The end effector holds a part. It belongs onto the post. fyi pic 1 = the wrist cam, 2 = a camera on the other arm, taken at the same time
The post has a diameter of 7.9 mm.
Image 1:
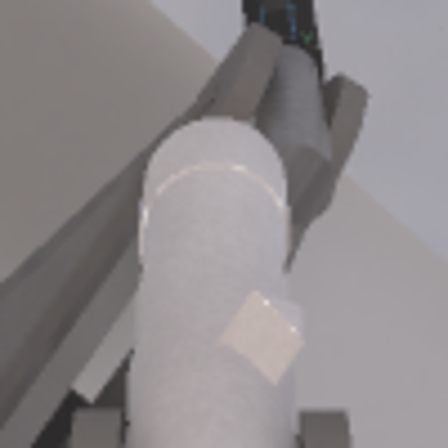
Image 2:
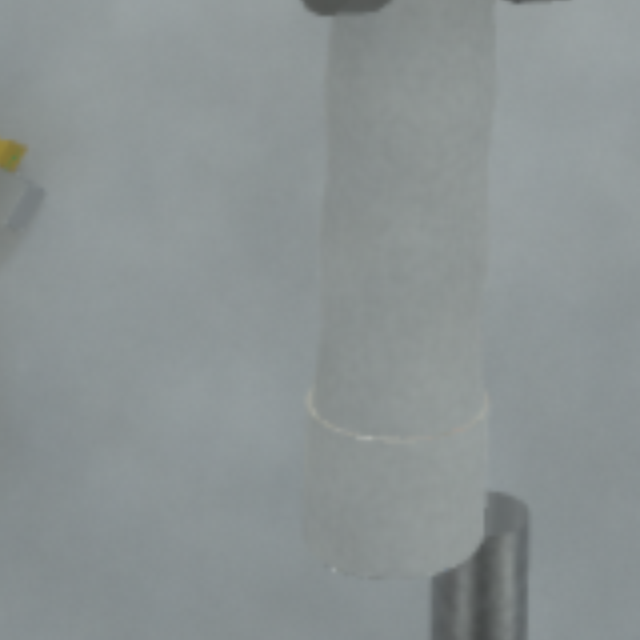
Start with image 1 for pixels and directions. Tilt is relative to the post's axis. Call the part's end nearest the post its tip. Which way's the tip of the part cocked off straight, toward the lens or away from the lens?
Toward

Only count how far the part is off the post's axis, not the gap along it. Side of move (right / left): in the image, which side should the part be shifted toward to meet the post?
Right
